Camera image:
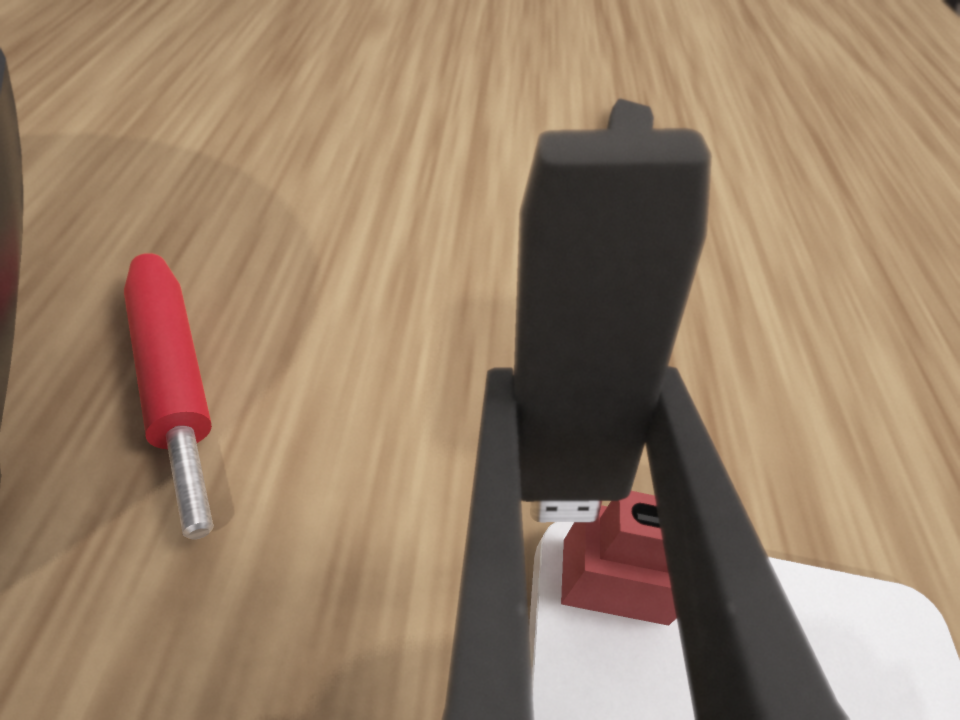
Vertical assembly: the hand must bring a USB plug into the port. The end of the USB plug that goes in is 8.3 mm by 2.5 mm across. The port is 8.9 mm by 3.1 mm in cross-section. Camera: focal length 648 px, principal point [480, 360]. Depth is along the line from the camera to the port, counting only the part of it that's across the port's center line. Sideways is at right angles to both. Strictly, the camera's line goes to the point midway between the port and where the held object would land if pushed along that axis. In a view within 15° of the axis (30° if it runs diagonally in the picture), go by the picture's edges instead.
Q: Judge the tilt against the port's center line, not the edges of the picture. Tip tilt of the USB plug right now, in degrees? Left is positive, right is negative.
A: -9.4°

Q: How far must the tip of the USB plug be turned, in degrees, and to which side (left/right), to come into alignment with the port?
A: 9.4 degrees, left

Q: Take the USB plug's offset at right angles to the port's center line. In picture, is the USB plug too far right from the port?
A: No

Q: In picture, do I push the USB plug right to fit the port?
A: Yes

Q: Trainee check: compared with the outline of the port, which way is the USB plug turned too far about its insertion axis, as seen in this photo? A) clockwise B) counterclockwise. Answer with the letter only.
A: B

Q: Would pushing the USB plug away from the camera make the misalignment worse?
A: No

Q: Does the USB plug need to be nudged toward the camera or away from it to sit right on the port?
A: Away from it

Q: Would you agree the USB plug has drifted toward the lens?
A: Yes
